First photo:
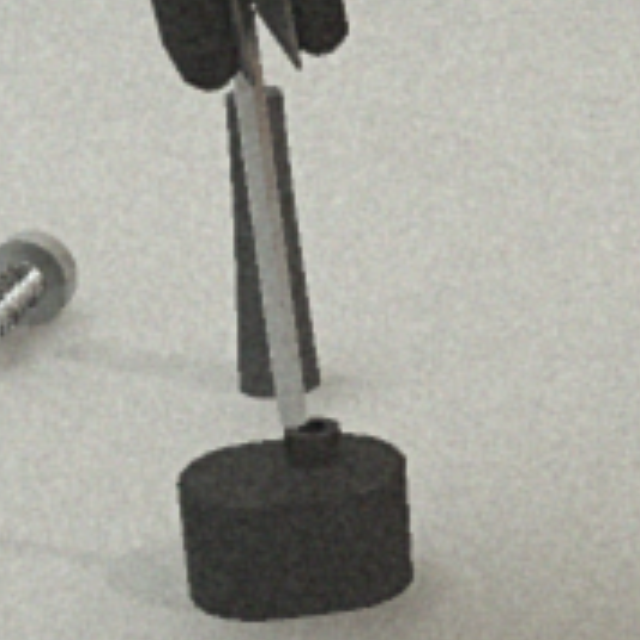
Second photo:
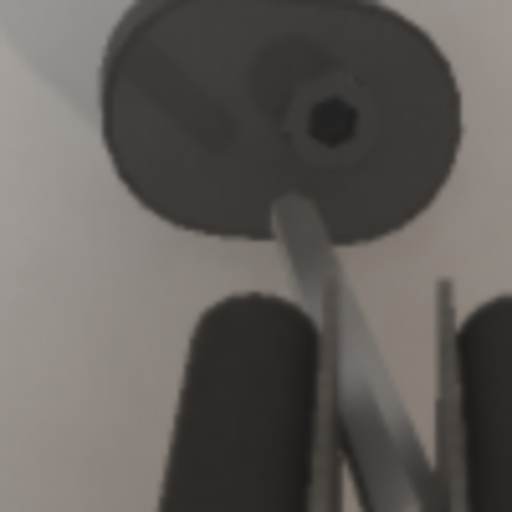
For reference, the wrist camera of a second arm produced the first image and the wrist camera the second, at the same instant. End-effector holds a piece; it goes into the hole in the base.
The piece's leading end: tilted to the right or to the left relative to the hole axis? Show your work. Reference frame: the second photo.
Leading end at [292, 214]
50 mm back along its center line: [355, 380]
If it were straight, that would be at [387, 384]
The difference has a component of 32.2 px to the left
At about 15.87 px/mm, that's 32.2 / 15.87 = 2.0 mm
Its rear end leans asin(2.0 / 50) = 2° that way, so its leading end points to the right
Answer: Right
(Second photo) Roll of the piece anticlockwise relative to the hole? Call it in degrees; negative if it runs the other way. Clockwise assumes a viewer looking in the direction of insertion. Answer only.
+7
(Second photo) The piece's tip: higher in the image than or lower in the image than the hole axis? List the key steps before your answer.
Leading end at [292, 214], hole at [333, 122]
Gap along the axis ≈ 4.2 mm
Pushed straight in, it lands at [286, 204]
Its miss has a component of 81.1 px toward the bottom of the picture
Scale that way ≈ 10.71 px/mm
Offset = 81.1 / 10.71 = 7.6 mm
Answer: Lower
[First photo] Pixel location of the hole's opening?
[311, 427]
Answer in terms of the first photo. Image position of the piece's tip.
[293, 423]
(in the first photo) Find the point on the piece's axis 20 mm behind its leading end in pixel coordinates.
[276, 293]
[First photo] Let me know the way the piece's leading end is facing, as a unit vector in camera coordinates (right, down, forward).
[0.14, 0.90, 0.41]
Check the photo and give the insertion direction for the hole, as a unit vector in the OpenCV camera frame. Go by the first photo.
[0.10, 0.90, 0.41]
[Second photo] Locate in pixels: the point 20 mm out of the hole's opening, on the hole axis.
[368, 162]
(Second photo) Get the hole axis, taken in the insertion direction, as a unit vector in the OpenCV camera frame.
[-0.17, -0.07, 0.98]
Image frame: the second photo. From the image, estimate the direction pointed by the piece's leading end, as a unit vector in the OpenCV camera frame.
[-0.13, -0.07, 0.99]
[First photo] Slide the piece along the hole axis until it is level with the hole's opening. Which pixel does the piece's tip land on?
[295, 450]
